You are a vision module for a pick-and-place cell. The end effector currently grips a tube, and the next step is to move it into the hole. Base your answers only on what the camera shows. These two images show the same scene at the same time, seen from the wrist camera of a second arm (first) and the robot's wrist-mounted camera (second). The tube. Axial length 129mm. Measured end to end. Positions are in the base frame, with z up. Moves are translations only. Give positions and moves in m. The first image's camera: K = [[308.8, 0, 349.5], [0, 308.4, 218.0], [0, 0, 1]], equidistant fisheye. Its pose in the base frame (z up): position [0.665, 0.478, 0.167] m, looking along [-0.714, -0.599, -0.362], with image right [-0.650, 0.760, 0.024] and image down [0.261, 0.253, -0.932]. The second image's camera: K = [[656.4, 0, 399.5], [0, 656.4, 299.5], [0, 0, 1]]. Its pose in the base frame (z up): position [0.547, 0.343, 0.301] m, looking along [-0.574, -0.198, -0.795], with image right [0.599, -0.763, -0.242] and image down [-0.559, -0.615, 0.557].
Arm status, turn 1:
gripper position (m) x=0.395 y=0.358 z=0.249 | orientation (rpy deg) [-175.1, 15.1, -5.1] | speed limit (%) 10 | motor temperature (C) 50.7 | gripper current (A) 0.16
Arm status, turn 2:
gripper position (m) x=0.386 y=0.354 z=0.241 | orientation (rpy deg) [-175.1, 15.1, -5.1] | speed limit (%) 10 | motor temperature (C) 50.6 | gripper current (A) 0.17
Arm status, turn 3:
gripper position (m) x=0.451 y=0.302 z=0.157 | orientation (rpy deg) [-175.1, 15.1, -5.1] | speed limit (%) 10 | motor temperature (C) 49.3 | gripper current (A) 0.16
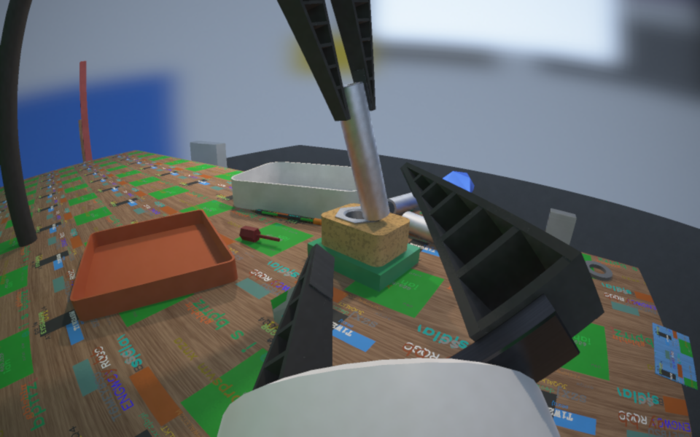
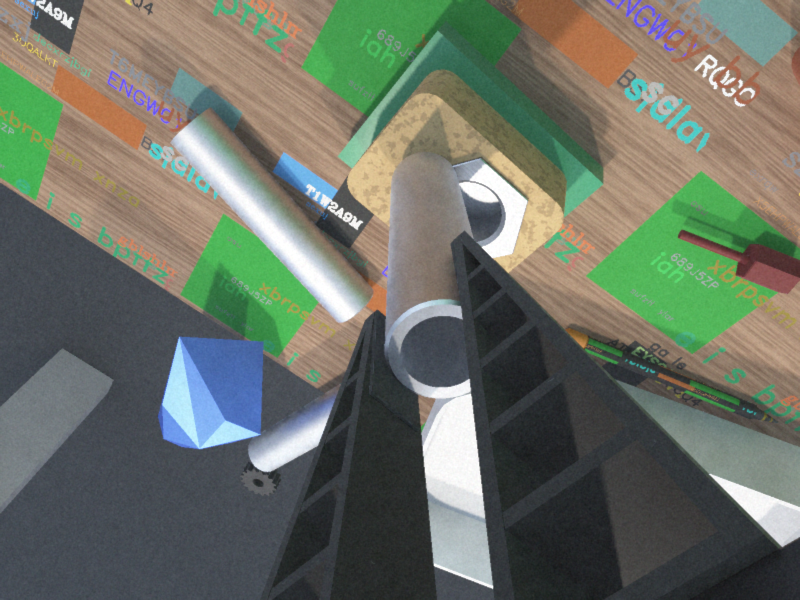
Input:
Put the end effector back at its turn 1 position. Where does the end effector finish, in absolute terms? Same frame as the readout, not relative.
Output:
x=0.395 y=0.358 z=0.249
